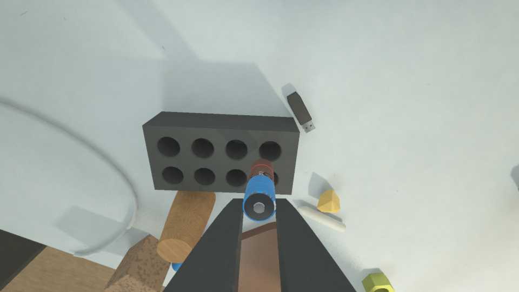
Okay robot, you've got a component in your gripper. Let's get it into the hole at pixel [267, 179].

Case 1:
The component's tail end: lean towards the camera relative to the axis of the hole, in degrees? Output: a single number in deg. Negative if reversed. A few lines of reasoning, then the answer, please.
If it were straight, the component would be seen about 32° from end-on
It's seen about 20° from end-on
Its tail end leans 32 - 20 = 12° nearer to the camera, so its tip points further from the camera
=> +12

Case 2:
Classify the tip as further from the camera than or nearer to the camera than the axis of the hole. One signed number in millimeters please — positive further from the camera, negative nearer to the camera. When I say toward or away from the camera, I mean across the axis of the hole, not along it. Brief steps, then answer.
Tip at (262, 169), hole at (267, 179)
Gap along the axis ≈ 13.6 mm
Pushed straight in, it lands at (261, 162)
Its miss has a component of 17.9 px nearer to the camera
Scale that way ≈ 0.84 px/mm
Offset = 17.9 / 0.84 = 21.3 mm
=> -21.3

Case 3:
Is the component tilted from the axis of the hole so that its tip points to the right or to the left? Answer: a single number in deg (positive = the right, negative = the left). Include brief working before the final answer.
Tip at (262, 169)
50 mm back along its center line: (260, 193)
If it were straight, that would be at (262, 205)
The difference has a component of 1.9 px to the left
At about 1.39 px/mm, that's 1.9 / 1.39 = 1.4 mm
Its tail end leans asin(1.4 / 50) = 2° that way, so its tip points to the right
=> +2

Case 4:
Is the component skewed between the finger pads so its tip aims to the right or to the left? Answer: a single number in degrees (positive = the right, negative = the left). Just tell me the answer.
+2
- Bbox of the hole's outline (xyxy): [257, 170, 278, 188]
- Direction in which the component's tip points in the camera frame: [0.04, -0.23, 0.97]
